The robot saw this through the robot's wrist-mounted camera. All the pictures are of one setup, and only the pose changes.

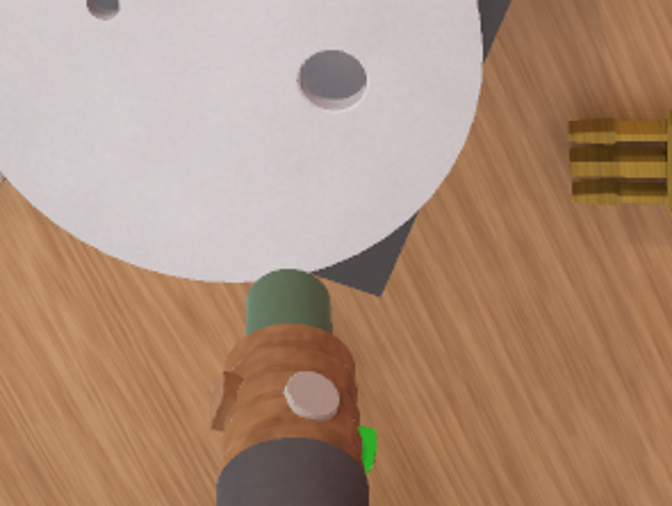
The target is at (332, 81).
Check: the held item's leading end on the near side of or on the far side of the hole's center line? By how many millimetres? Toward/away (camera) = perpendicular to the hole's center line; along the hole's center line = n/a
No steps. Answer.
Near side, 0.9 mm
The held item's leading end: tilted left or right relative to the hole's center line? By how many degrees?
Left, 7°
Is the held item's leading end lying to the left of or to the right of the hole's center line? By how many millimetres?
Left, 1.3 mm
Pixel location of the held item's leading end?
(288, 299)
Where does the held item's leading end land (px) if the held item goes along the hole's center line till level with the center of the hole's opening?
(325, 74)
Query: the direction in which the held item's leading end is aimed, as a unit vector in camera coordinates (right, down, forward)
[-0.01, -0.44, 0.90]
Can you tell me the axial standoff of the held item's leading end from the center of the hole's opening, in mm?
49.0 mm

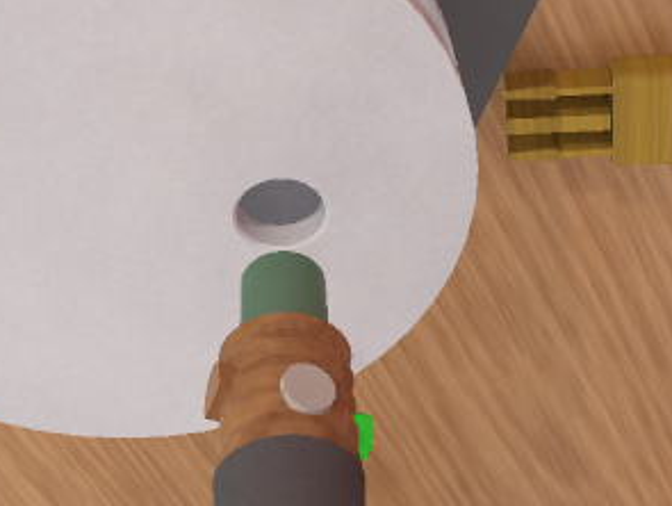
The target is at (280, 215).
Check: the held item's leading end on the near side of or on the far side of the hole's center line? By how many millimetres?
0.0 mm
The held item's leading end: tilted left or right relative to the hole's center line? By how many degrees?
0°
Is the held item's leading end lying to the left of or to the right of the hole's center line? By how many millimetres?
0.0 mm
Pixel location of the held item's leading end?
(282, 280)
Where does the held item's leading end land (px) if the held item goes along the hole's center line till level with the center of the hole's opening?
(280, 215)
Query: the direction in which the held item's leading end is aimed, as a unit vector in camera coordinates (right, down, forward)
[-0.03, -0.51, 0.86]
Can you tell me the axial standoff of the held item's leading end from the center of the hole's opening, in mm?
9.2 mm

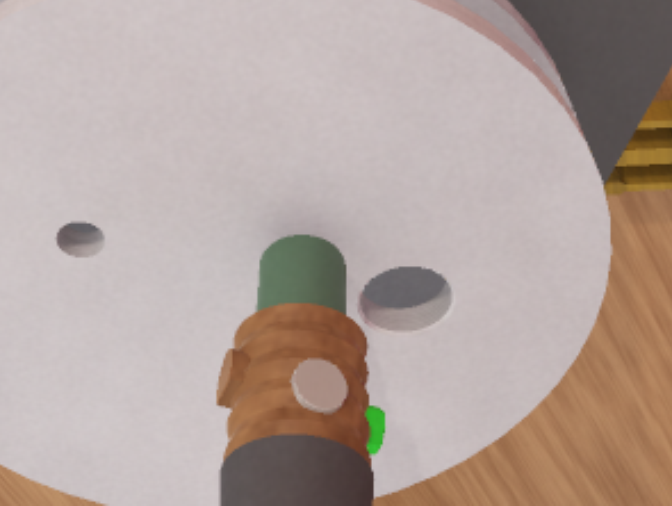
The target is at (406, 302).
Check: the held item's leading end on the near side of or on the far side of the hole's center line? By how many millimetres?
Near side, 9.4 mm
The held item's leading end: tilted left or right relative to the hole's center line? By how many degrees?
Right, 4°
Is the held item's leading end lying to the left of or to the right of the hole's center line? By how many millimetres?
Left, 10.0 mm
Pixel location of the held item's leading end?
(302, 262)
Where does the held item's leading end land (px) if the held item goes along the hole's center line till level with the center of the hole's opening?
(301, 245)
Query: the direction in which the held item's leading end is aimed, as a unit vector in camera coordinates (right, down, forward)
[0.03, -0.57, 0.82]
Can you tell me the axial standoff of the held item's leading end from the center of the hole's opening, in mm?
2.3 mm

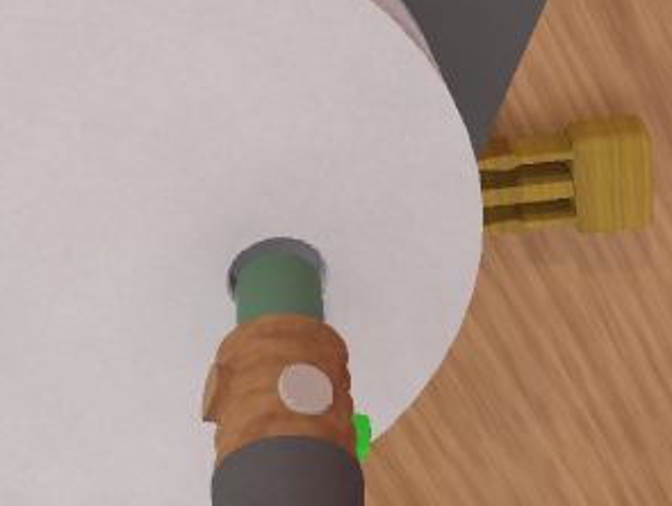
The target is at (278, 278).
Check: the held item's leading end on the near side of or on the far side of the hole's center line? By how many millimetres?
0.0 mm
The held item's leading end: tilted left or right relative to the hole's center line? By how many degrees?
Right, 5°
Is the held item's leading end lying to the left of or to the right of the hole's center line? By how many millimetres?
0.0 mm
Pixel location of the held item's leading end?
(278, 282)
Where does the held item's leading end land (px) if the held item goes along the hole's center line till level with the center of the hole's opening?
(278, 278)
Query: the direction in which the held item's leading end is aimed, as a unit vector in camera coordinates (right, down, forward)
[-0.04, -0.50, 0.87]
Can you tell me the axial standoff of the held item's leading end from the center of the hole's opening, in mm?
0.6 mm

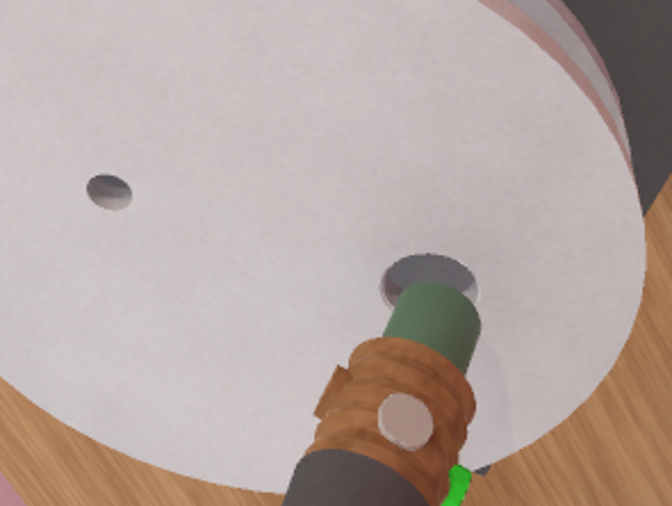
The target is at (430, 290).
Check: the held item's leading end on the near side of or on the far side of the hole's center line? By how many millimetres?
Near side, 1.2 mm
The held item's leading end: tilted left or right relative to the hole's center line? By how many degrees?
Right, 15°
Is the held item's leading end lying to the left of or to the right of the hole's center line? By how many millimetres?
Right, 1.1 mm
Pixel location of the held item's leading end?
(440, 313)
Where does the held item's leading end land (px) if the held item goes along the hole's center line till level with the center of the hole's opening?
(441, 283)
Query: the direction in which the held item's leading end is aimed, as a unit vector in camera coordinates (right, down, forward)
[0.40, -0.46, 0.79]
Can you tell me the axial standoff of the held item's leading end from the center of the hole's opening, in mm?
3.9 mm

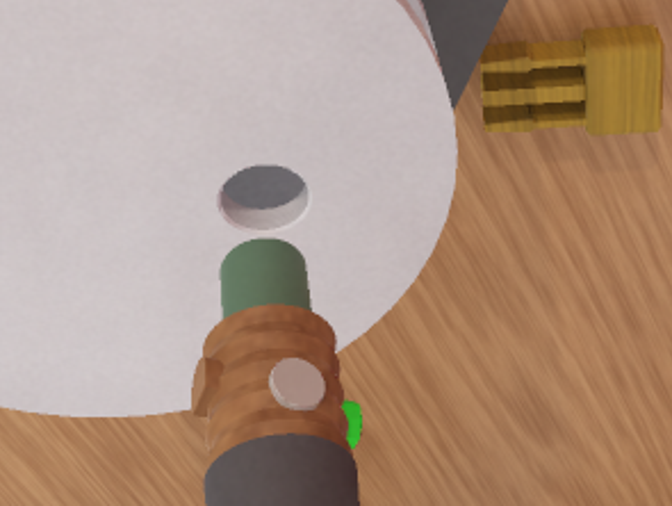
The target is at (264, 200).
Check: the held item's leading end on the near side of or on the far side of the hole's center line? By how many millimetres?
Near side, 2.6 mm
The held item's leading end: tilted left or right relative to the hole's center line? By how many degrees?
Left, 2°
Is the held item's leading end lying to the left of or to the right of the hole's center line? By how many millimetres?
Left, 0.5 mm
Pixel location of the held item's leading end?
(262, 266)
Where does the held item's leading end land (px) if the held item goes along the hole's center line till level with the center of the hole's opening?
(259, 182)
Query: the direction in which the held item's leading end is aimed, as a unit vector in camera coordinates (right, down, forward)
[-0.08, -0.56, 0.82]
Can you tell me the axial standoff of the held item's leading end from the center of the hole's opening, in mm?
11.8 mm

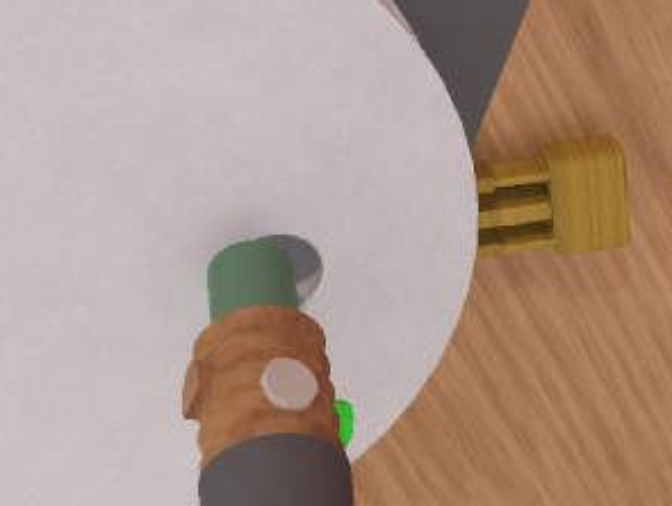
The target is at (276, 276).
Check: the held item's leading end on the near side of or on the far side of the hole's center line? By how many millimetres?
Near side, 2.4 mm
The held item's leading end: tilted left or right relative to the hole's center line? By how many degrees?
Right, 3°
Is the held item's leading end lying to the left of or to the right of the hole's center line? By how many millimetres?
Left, 2.4 mm
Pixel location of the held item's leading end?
(249, 268)
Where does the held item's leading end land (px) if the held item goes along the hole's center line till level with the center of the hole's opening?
(248, 263)
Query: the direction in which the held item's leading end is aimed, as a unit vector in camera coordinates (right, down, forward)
[-0.12, -0.55, 0.83]
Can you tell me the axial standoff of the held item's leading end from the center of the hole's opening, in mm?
0.9 mm

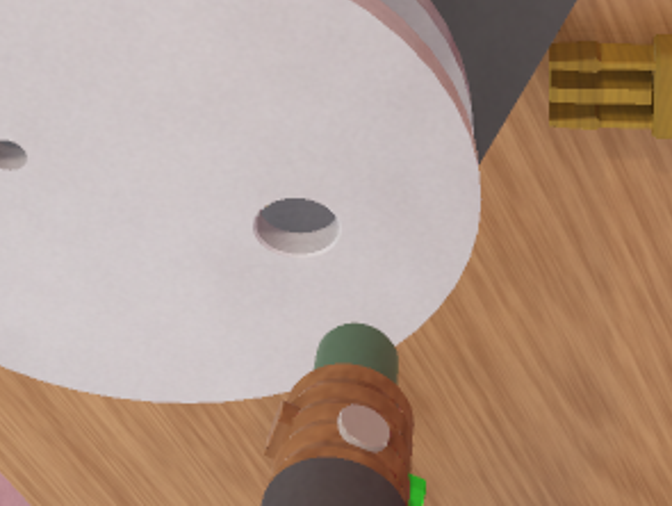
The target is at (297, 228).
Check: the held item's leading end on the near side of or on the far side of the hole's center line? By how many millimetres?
Near side, 0.5 mm
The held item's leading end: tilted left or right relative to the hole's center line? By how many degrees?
Right, 5°
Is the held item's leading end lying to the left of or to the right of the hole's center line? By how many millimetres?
Right, 7.1 mm
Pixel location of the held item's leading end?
(357, 357)
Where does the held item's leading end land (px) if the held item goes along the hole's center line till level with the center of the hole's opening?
(358, 228)
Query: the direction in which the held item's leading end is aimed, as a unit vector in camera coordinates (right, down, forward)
[0.15, -0.28, 0.95]
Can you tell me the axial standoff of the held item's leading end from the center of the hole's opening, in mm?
17.1 mm
